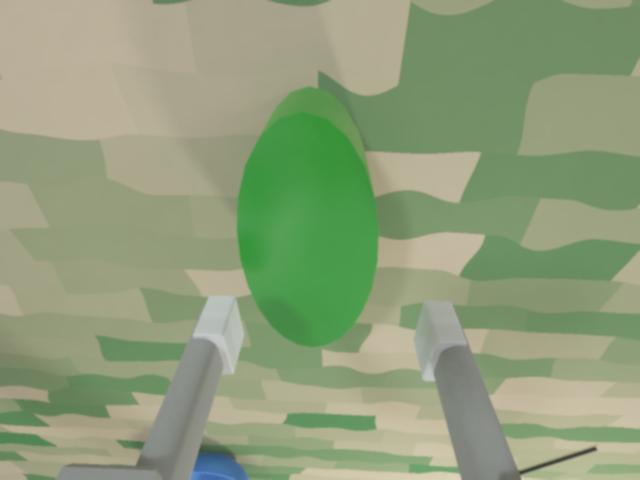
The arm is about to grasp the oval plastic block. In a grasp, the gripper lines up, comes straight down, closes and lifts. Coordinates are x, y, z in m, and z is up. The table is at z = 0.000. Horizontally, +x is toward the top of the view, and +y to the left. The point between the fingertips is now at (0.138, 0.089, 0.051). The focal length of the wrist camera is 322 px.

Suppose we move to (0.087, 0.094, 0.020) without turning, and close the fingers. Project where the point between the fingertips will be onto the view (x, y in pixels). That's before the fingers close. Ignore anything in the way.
(318, 335)

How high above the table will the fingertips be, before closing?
0.020 m

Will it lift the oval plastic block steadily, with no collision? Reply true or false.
false

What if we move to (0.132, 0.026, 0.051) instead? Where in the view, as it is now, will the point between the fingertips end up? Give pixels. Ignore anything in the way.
(506, 333)

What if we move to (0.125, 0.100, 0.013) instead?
(306, 270)

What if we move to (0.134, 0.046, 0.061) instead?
(458, 355)

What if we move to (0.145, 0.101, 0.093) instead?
(274, 437)
